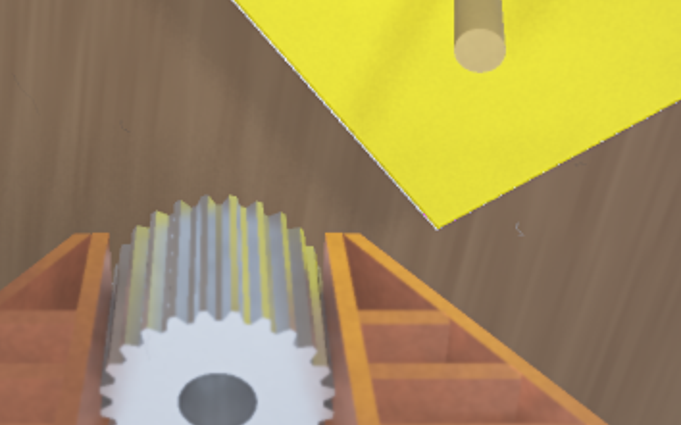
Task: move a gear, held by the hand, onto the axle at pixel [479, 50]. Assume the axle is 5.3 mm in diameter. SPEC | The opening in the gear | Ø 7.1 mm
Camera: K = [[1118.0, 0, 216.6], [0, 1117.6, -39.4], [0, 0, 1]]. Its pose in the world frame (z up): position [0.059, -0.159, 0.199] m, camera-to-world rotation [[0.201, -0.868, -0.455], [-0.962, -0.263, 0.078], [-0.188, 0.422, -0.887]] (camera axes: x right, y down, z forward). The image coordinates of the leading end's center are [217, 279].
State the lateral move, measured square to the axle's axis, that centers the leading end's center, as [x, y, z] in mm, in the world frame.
[23.7, -20.1, 0.0]

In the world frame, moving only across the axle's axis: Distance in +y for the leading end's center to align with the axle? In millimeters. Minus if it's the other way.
-20

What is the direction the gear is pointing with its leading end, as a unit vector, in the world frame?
[-0.05, 0.18, -0.98]

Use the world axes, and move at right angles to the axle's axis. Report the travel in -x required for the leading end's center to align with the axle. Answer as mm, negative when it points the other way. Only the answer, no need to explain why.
-24

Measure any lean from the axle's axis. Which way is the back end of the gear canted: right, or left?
It's canted right.

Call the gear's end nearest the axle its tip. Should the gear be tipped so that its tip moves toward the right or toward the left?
Its tip should move toward the right.

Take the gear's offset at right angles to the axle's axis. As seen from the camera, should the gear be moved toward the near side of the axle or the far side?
near

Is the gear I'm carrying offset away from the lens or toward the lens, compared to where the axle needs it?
It's offset away from the lens.

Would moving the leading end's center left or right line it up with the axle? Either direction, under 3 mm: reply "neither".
right

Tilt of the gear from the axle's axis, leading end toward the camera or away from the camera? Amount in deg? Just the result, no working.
1.2° away

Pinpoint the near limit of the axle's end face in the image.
[484, 29]

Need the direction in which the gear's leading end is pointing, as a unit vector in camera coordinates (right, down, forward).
[0.00, -0.42, 0.91]

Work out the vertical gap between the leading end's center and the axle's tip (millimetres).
18

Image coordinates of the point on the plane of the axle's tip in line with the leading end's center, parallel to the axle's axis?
[246, 174]
